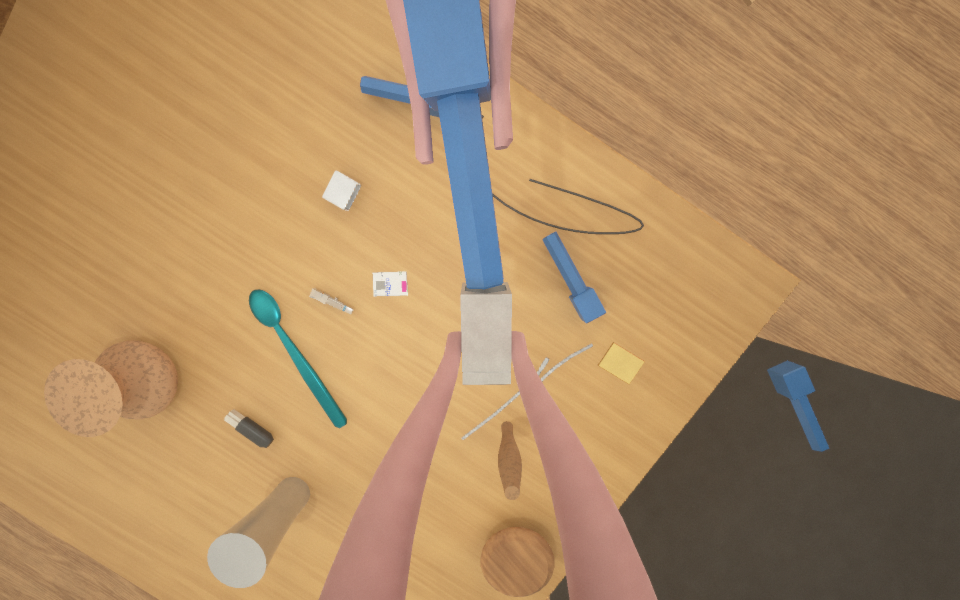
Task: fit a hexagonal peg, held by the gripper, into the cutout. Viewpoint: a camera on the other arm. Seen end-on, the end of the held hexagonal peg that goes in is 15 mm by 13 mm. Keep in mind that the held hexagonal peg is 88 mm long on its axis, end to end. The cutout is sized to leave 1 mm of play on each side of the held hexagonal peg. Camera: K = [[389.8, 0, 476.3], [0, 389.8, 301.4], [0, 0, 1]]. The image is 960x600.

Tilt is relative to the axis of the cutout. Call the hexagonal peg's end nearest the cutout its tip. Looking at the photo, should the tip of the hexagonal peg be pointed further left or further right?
It should be pointed further left.
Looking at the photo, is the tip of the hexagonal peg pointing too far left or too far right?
It's pointing too far right.
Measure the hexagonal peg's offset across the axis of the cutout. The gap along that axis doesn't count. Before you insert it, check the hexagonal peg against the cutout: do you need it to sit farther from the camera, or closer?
Farther
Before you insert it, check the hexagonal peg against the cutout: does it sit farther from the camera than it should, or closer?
Closer
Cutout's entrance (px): (485, 287)
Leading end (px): (485, 284)
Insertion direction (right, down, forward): [0.01, 0.97, 0.26]
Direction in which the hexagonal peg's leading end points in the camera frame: [0.15, 0.96, 0.25]
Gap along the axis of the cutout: 1.6 mm
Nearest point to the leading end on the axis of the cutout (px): (485, 283)
